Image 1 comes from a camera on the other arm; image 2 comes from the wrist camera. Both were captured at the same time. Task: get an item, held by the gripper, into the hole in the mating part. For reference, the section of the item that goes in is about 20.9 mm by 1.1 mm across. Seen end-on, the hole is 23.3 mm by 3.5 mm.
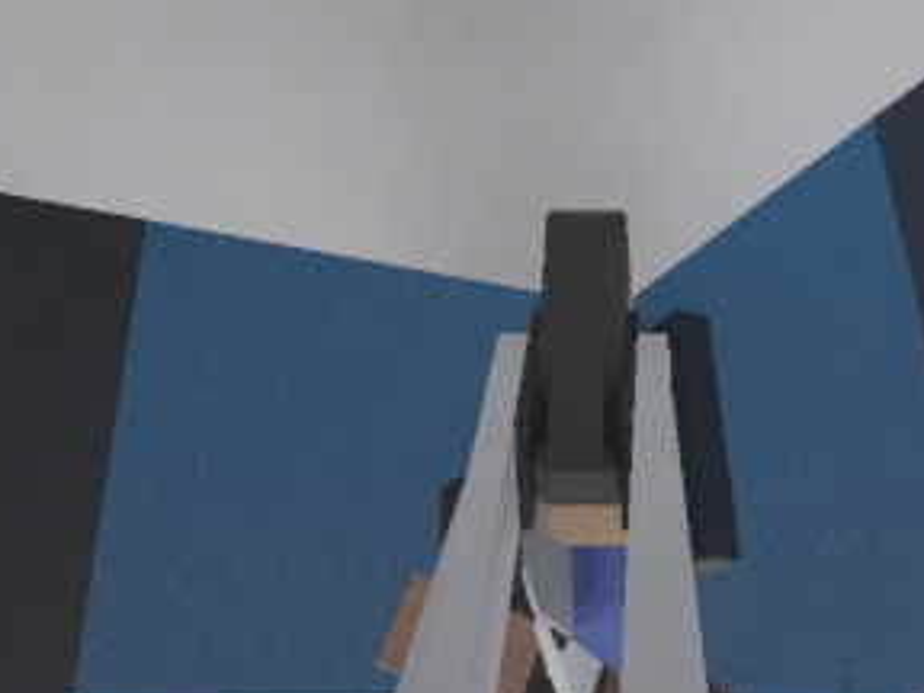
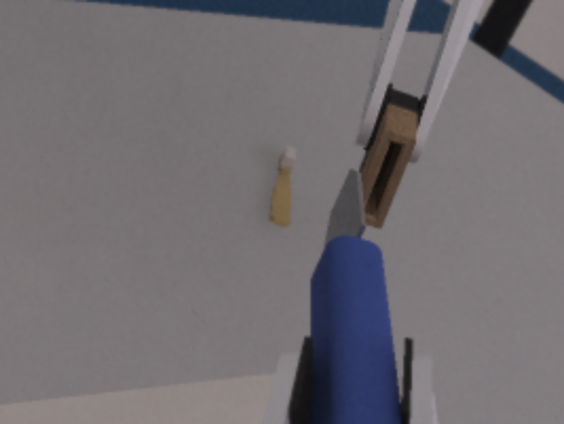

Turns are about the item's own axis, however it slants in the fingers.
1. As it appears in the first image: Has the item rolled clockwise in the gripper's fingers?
No
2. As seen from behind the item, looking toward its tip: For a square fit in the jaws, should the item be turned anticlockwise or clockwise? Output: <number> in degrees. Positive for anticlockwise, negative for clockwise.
22.4
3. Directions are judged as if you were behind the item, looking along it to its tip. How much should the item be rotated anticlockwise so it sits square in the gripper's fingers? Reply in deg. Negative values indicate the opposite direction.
22.4
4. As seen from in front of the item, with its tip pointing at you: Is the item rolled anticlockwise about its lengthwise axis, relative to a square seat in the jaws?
Yes
